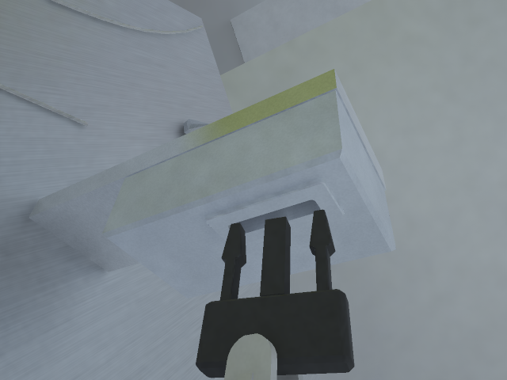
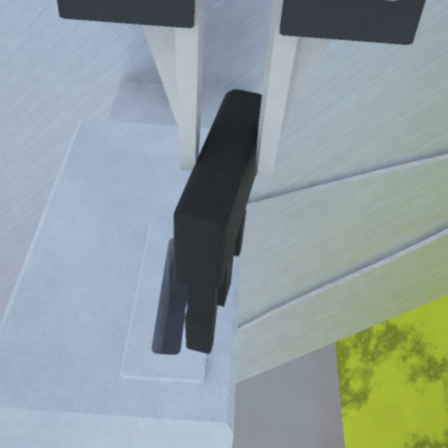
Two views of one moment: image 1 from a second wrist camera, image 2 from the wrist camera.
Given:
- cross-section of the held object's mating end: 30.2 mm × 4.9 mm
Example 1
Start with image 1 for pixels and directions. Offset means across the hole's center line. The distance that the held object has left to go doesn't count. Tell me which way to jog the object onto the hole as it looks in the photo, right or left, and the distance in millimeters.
Left, 2 millimeters

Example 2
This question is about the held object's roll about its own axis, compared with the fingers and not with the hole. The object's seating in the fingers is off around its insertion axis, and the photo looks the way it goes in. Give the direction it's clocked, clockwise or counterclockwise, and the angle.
clockwise, 11°

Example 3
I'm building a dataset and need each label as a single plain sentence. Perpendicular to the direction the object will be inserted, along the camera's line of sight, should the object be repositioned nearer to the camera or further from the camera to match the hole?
It should be repositioned further from the camera.

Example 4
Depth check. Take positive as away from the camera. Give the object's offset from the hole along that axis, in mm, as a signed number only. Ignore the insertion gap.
-12

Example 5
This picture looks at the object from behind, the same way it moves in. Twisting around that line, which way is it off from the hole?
Clockwise.

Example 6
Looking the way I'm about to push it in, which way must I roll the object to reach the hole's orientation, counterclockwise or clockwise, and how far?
Counterclockwise, 11°.
